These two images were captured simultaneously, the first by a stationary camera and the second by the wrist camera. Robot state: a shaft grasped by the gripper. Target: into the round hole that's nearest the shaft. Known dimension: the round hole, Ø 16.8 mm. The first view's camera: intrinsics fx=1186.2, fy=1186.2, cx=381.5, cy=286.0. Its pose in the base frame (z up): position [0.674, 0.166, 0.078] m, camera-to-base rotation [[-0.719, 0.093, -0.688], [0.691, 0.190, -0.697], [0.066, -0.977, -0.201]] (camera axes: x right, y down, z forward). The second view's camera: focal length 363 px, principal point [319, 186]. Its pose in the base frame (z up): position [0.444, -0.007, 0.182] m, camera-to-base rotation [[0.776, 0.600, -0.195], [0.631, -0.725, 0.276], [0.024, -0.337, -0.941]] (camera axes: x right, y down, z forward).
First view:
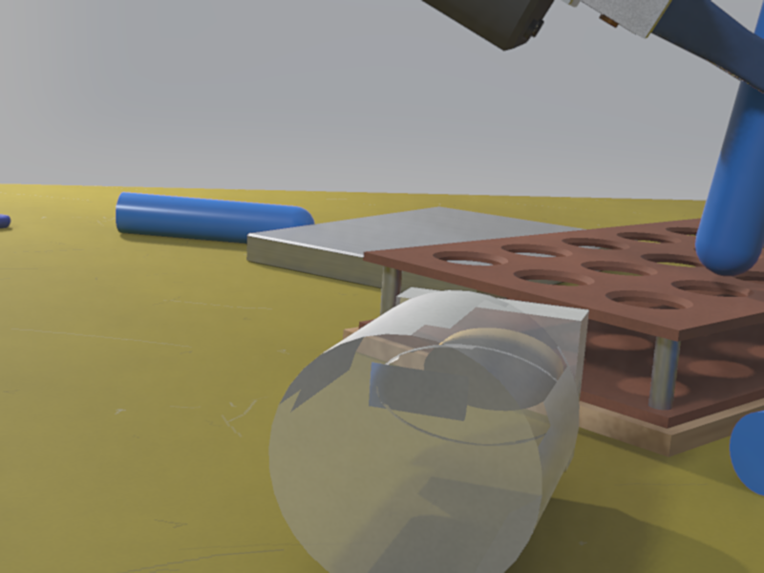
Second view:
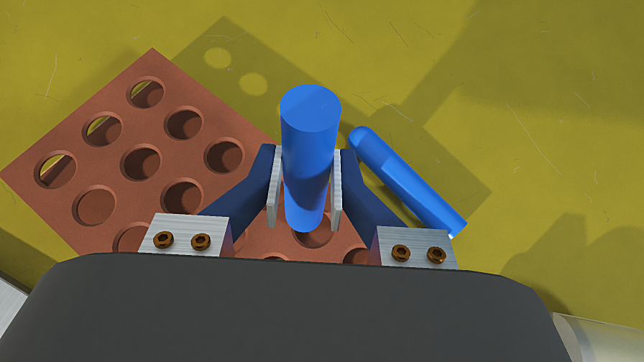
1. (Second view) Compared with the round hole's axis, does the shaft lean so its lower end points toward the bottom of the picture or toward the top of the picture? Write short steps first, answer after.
Lower end at [303, 220]
50 mm back along its center line: [307, 159]
If it were straight, that would be at [300, 179]
The difference has a component of 21.6 px toward the top of the picture
At about 2.99 px/mm, that's 21.6 / 2.99 = 7.2 mm
Its upper end leans asin(7.2 / 50) = 8° that way, so its lower end points toward the bottom of the picture
Answer: down
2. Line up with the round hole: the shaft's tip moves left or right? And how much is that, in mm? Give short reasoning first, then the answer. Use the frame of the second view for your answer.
Lower end at [303, 220], round hole at [313, 226]
Gap along the axis ≈ 2.8 mm
Pushed straight in, it lands at [303, 222]
Its miss has a component of 9.3 px left
Scale that way ≈ 2.27 px/mm
Offset = 9.3 / 2.27 = 4.1 mm
Answer: right, 4.1 mm
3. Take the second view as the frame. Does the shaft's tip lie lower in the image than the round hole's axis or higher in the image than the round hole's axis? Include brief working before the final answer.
Lower end at [303, 220], round hole at [313, 226]
Gap along the axis ≈ 2.8 mm
Pushed straight in, it lands at [303, 222]
Its miss has a component of 4.6 px toward the top of the picture
Scale that way ≈ 2.21 px/mm
Offset = 4.6 / 2.21 = 2.1 mm
Answer: higher
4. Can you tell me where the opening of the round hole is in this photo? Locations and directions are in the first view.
[712, 288]
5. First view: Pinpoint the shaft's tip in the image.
[719, 274]
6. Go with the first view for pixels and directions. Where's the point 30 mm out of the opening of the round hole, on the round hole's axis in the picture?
[727, 163]
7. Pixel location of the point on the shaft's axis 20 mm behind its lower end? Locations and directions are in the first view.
[743, 195]
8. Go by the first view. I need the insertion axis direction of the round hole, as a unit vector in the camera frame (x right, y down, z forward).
[-0.07, 0.98, 0.20]
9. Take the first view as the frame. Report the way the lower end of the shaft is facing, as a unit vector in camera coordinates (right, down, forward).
[-0.20, 0.95, 0.25]
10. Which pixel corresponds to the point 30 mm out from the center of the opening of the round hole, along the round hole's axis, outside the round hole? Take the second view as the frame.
[313, 207]
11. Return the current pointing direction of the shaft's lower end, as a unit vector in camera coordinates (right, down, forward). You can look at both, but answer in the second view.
[-0.06, 0.47, 0.88]
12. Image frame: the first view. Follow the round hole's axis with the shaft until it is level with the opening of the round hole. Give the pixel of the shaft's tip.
[718, 285]
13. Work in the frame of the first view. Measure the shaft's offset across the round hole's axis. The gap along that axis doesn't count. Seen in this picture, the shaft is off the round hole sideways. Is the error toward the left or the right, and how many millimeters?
Toward the right, 1.4 mm
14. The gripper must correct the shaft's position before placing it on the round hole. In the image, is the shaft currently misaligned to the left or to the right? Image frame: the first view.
To the right
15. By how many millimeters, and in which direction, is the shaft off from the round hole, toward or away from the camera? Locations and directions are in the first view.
4.4 mm away from the camera
